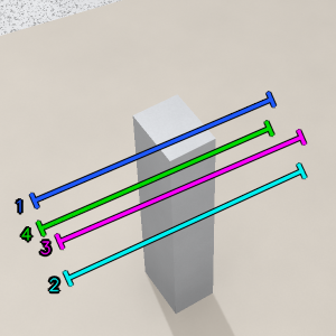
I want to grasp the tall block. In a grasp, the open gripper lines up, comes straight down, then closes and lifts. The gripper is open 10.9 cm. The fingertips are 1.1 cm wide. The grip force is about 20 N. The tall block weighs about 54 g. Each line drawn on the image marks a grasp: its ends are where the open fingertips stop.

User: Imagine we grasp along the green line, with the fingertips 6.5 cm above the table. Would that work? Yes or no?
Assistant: Yes
